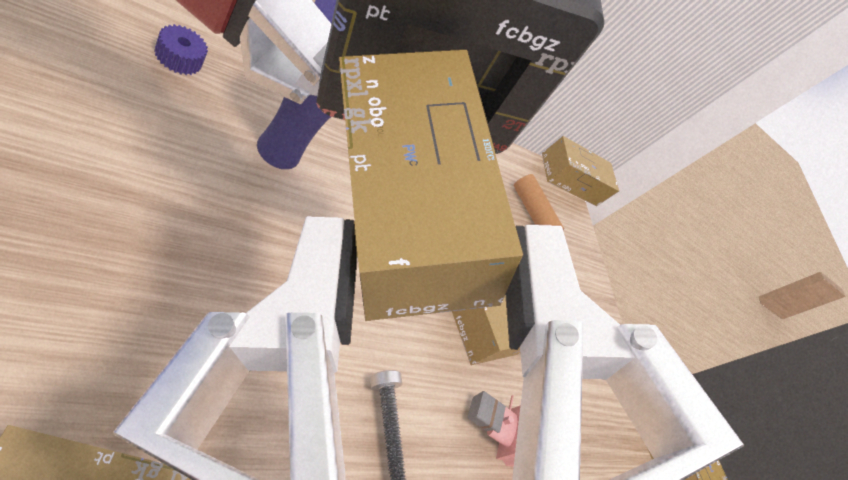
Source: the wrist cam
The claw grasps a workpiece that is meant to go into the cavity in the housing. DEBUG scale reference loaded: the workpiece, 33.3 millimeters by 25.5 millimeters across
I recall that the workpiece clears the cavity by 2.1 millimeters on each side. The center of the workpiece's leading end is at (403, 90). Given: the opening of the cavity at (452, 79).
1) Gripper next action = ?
Tilt the workpiece's tail end 10° left and 4° away from the camera, pivoting on its tip. Roll it 15° clockwise, as seen from its tail end. Shift the workpiece 14 mm right and 7 mm away from the camera. Then guide it straight in.
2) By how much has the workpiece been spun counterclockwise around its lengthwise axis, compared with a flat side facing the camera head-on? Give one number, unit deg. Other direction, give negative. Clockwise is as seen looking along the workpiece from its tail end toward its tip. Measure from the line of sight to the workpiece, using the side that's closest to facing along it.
-8
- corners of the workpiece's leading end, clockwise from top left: (339, 56), (466, 49), (456, 118), (346, 126)
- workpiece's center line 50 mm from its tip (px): (429, 242)
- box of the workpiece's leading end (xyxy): [339, 49, 466, 126]
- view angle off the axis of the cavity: 46°
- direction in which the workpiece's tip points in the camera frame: [-0.14, -0.85, 0.50]
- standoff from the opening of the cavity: 11 mm
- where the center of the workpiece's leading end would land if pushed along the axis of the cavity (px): (404, 61)
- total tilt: 10°
